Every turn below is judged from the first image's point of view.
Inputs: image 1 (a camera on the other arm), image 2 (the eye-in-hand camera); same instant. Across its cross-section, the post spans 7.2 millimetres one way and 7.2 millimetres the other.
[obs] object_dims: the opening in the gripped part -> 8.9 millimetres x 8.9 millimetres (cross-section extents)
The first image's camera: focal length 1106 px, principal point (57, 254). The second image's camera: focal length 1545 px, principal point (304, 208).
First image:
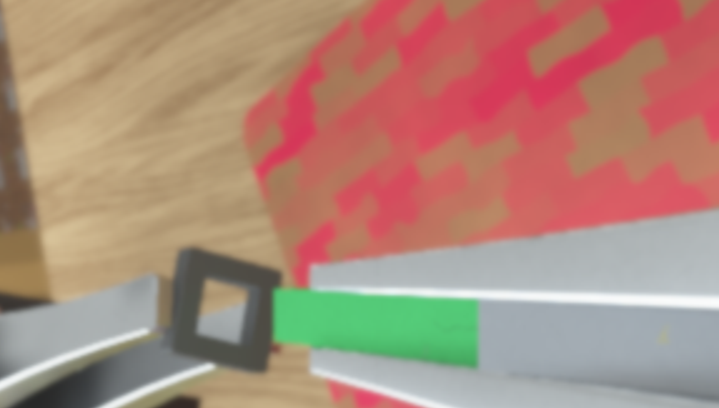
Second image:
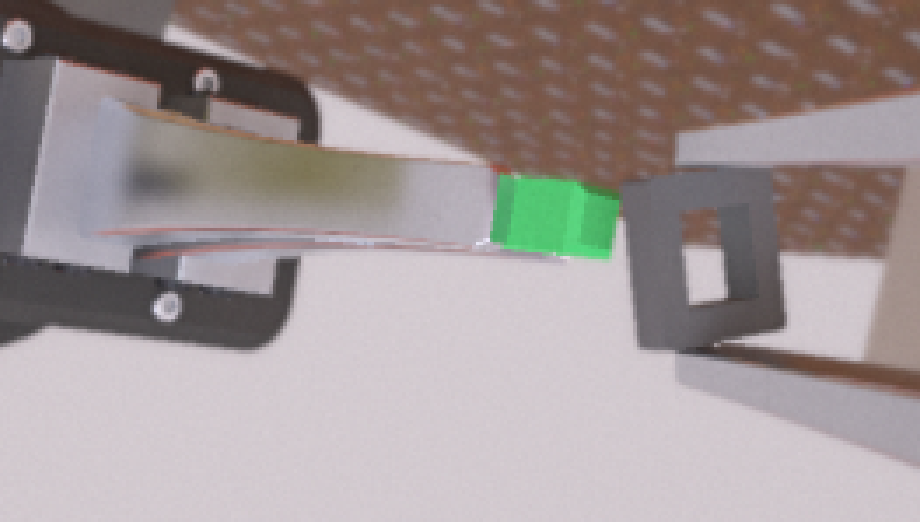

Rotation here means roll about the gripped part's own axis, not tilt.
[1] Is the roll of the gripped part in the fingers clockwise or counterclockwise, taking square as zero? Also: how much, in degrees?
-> clockwise, 4 degrees

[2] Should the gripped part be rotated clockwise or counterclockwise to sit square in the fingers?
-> counterclockwise
